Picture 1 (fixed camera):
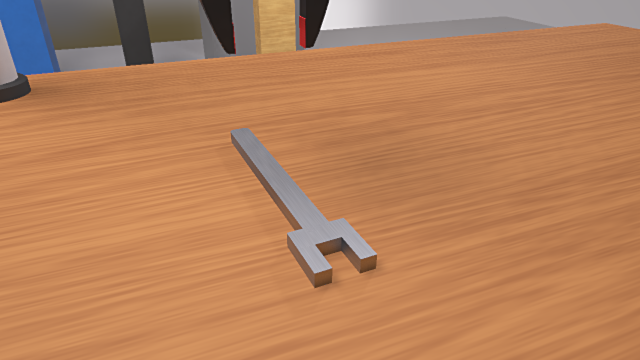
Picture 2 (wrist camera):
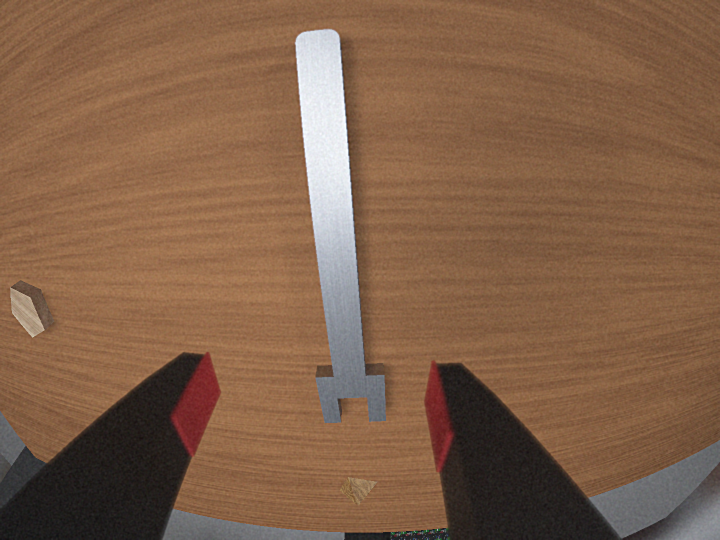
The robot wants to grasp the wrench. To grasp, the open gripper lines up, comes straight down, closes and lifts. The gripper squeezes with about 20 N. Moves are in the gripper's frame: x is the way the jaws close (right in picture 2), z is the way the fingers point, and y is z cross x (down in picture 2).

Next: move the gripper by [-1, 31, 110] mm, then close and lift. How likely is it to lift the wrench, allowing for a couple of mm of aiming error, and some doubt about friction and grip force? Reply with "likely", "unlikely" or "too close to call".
likely

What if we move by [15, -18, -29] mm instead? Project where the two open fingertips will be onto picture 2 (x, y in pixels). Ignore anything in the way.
[220, 416] and [552, 414]
